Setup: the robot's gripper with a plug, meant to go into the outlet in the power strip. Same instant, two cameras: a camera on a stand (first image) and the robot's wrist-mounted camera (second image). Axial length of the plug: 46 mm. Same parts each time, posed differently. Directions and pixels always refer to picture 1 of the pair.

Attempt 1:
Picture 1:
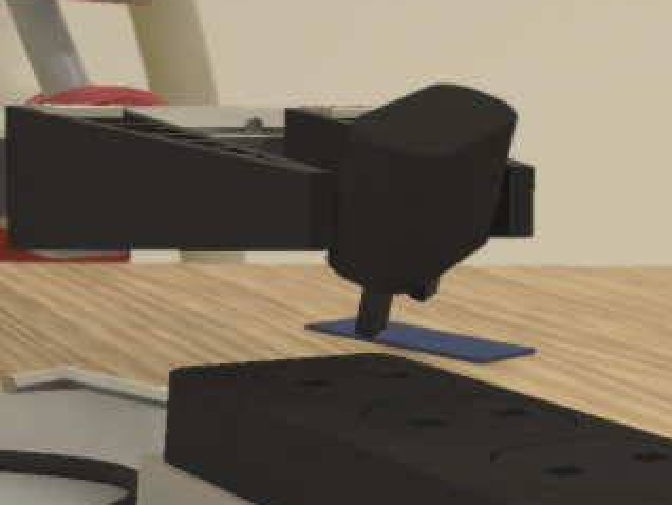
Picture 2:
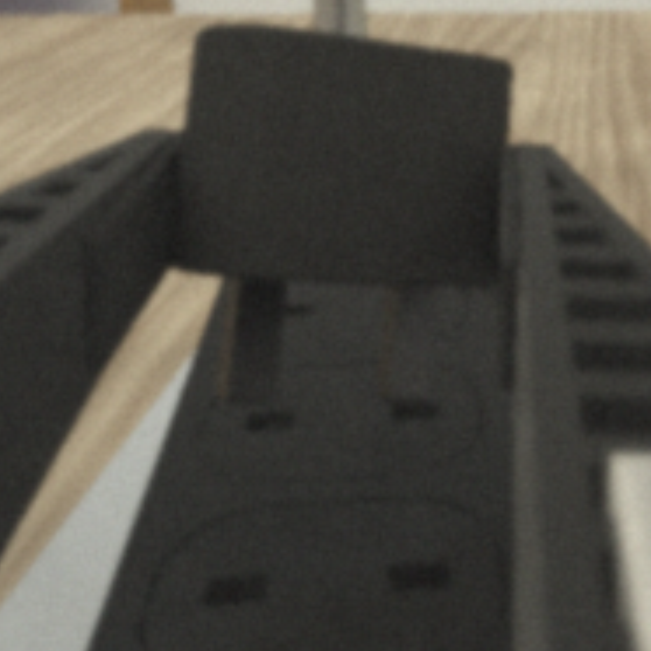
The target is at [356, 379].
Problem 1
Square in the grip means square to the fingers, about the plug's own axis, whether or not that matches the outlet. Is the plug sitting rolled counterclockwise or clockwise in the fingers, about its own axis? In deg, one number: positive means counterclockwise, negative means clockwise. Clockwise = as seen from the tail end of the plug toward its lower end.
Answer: 30

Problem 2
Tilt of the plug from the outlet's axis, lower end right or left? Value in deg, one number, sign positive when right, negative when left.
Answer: -6

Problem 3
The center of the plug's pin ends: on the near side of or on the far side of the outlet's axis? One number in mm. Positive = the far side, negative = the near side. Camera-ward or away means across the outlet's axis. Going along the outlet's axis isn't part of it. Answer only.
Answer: -9.7

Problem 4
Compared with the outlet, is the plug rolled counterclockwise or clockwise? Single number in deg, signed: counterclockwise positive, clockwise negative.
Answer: 25

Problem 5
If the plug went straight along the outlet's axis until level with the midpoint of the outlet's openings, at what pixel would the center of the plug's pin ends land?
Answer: [390, 390]

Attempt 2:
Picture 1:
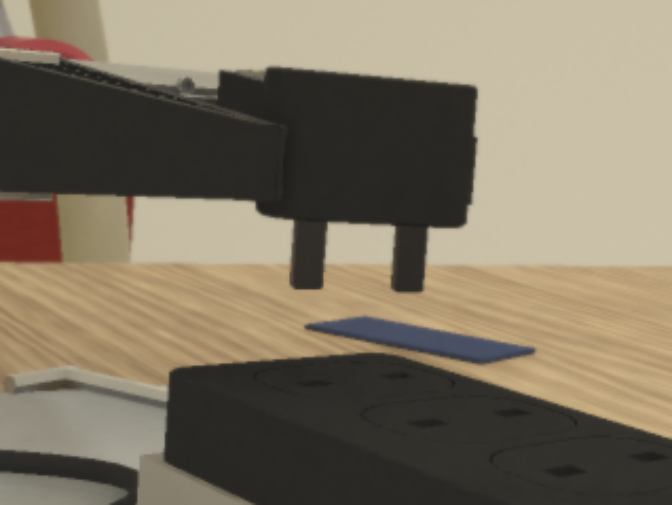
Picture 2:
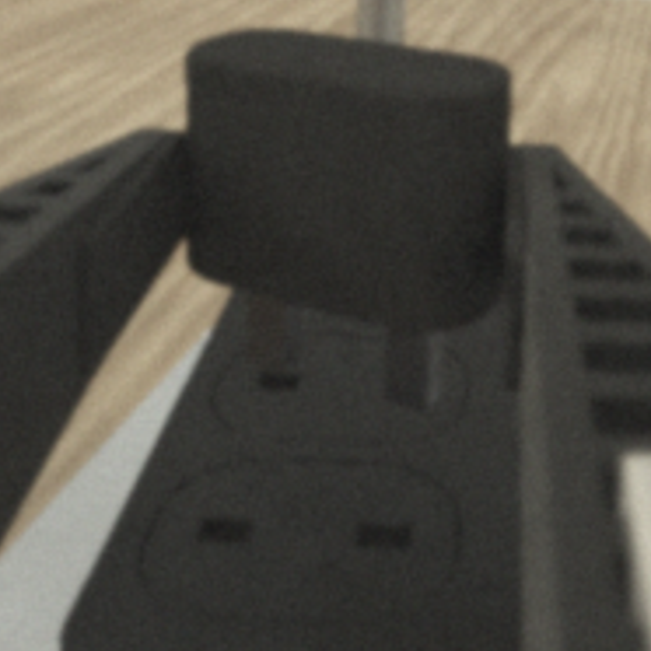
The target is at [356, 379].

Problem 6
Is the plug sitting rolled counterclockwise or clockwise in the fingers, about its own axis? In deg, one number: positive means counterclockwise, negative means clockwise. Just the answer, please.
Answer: -22

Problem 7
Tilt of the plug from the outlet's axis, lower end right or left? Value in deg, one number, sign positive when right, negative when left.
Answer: 0

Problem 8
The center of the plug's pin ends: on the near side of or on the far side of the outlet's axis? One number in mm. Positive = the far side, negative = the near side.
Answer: -5.3

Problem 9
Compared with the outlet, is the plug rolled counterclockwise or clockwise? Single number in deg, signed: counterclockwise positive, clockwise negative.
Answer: -22

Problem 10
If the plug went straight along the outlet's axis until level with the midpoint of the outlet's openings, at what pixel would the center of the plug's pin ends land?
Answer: [349, 384]

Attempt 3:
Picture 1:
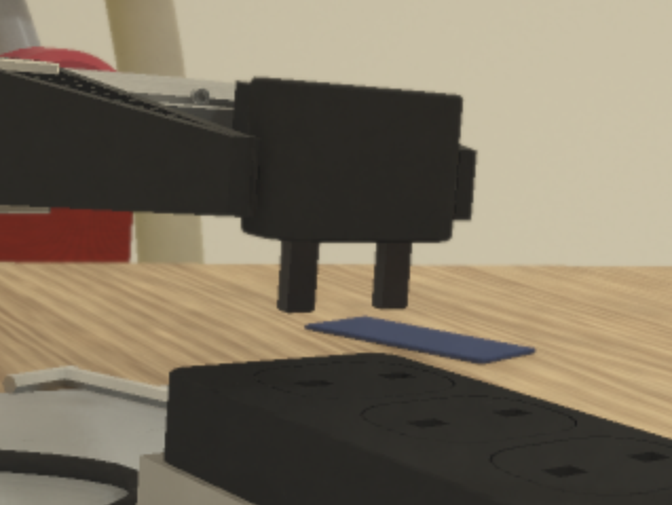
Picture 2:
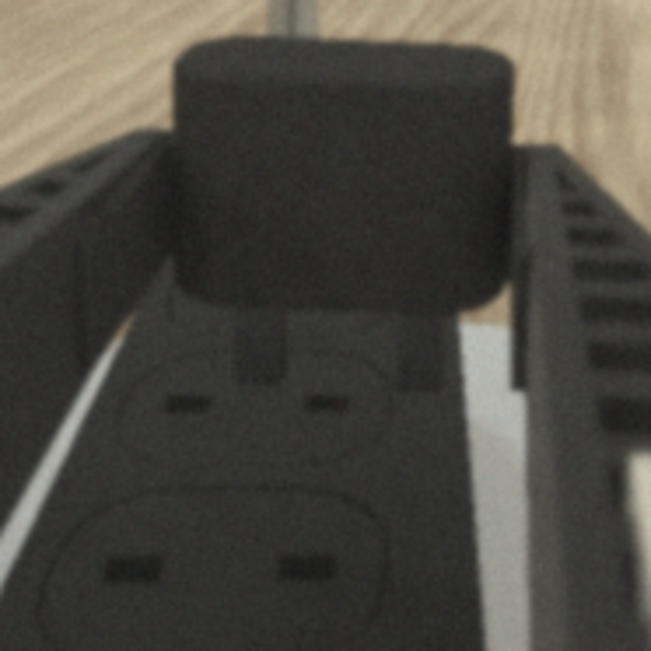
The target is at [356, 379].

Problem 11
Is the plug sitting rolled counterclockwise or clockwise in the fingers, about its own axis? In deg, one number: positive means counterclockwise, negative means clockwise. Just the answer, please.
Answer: 0

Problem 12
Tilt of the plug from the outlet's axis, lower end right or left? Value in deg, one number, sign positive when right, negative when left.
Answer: 0

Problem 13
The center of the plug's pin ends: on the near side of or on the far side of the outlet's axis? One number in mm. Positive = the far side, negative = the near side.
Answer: -19.2

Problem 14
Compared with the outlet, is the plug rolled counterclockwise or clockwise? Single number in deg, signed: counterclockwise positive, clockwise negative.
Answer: -4

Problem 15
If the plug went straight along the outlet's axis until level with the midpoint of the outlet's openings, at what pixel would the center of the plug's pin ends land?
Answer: [336, 397]

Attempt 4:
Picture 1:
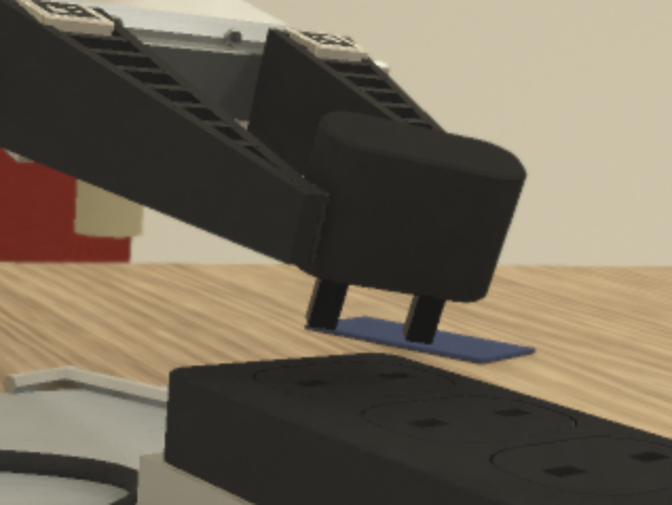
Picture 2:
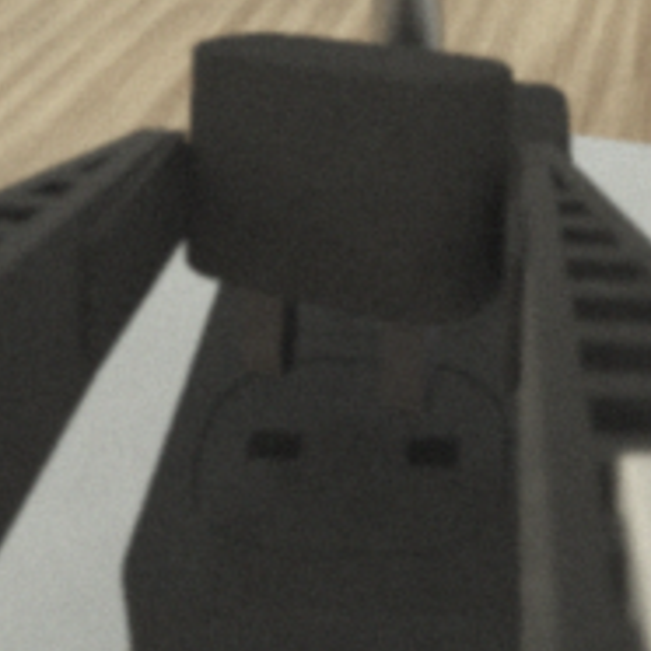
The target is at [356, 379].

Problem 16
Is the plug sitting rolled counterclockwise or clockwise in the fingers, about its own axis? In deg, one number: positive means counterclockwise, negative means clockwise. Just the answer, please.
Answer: -24

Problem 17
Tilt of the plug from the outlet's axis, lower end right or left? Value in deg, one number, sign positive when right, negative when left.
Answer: -11

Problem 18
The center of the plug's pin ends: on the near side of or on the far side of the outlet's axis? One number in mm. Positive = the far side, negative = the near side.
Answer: 1.3

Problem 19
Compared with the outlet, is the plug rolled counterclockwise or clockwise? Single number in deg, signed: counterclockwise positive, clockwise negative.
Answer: -24

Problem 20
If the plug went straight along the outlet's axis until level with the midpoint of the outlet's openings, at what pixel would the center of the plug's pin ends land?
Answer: [365, 378]

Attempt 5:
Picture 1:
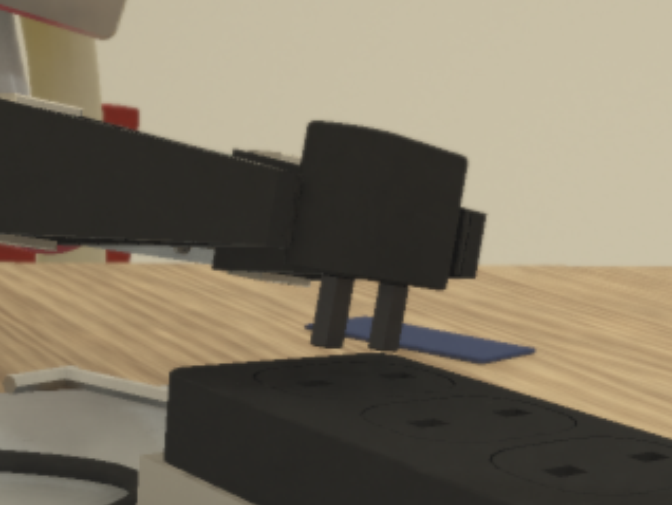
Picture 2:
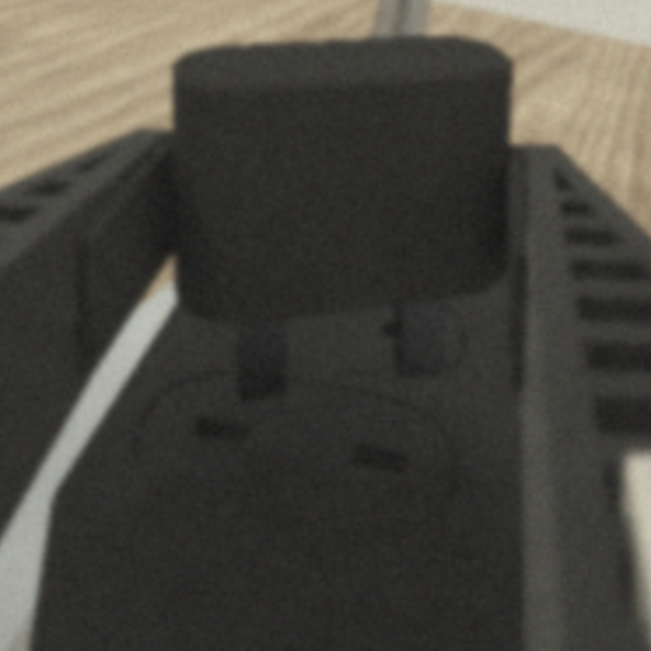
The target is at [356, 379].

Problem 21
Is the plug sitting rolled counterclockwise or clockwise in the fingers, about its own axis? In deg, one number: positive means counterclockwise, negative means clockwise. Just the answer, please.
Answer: 20

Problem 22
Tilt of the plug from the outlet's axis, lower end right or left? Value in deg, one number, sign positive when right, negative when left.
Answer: -5

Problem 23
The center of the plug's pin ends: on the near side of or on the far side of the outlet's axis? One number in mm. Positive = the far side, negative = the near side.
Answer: -5.4

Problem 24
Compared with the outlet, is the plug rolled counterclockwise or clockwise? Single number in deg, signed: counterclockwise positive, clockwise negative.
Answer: 20

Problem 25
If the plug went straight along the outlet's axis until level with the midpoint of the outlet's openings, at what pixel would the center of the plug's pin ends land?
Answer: [352, 384]
